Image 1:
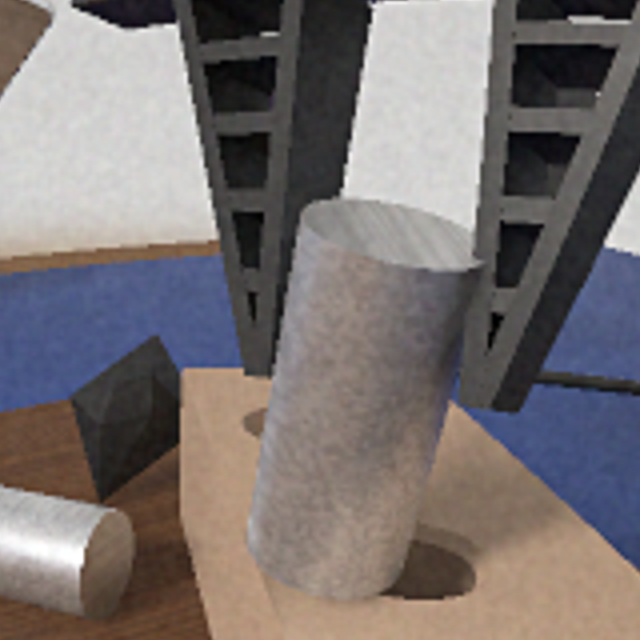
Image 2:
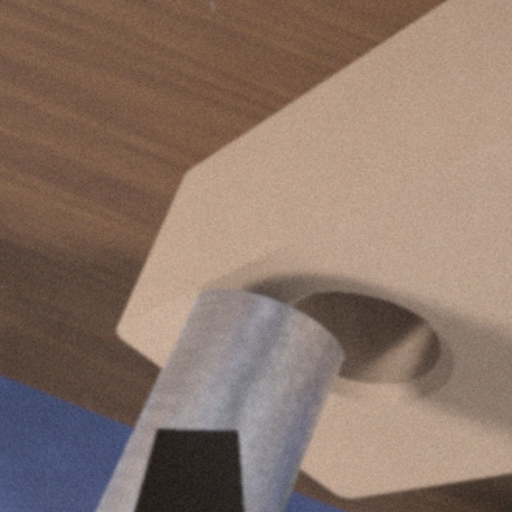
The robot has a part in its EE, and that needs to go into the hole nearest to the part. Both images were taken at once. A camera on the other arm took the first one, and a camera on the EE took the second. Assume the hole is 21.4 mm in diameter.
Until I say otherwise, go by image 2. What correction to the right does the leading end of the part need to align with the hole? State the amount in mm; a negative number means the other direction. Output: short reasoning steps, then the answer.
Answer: Tip at [267, 331], hole at [358, 351]
Gap along the axis ≈ 3.9 mm
Pushed straight in, it lands at [275, 308]
Its miss has a component of 91.7 px to the left
Scale that way ≈ 7.43 px/mm
Offset = 91.7 / 7.43 = 12.3 mm
Final answer: 12.3
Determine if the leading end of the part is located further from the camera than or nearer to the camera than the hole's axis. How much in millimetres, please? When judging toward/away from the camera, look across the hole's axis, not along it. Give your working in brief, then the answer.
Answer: Image 2: tip at [267, 331], hole at [358, 351]
Image 1: tip at [325, 546], hole at [403, 556]
Let g be the gap along the axis, d the offset away from image 2's camera, and s the offset to the right in image 2
s ≈ -12.3 mm
In image 2 it looks 0.3 mm out along the axis: 0.83 g + 0.56 d + 0.03 s = 0.3
In image 1 it looks -10.3 mm across the axis (right is positive): 0.85 d + 0.53 s = -10.3
Solving: g = 3.8 mm, d = -4.4 mm
Final answer: 4.4 mm nearer
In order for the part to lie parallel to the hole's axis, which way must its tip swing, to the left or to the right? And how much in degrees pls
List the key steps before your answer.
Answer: Tip at [267, 331]
10 mm back along its center line: [239, 397]
If it were straight, that would be at [246, 393]
The difference has a component of 7.2 px to the left
At about 7.81 px/mm, that's 7.2 / 7.81 = 0.9 mm
Its back end leans asin(0.9 / 10) = 5° that way, so its tip points to the right
Final answer: 5° left
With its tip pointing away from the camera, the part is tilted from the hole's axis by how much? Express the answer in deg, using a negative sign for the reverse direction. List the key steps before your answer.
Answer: If it were straight, the part would be seen about 56° from end-on
It's seen about 69° from end-on
Its back end leans 69 - 56 = 13° further from the camera, so its tip points nearer to the camera
Final answer: -13
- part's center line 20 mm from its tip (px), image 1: [355, 415]
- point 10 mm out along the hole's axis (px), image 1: [411, 490]
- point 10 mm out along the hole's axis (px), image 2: [342, 412]
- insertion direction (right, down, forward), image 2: [0.32, -0.80, 0.50]
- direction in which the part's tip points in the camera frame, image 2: [0.40, -0.87, 0.30]
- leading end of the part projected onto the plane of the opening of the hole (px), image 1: [323, 572]
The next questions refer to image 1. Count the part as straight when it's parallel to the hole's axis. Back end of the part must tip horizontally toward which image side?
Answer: Left
